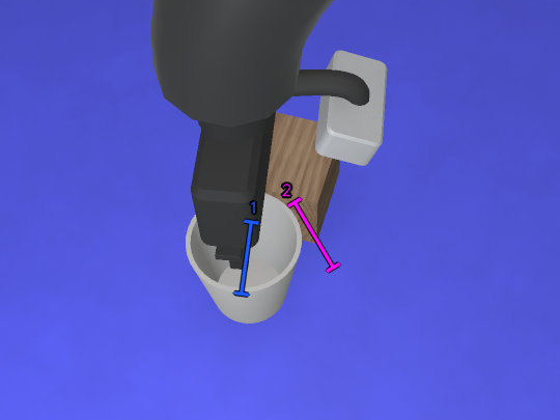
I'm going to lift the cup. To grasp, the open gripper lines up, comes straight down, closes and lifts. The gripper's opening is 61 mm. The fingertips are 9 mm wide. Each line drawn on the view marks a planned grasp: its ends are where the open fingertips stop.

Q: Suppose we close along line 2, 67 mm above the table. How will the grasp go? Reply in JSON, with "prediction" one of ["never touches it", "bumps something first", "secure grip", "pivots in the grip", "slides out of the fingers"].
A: {"prediction": "never touches it"}
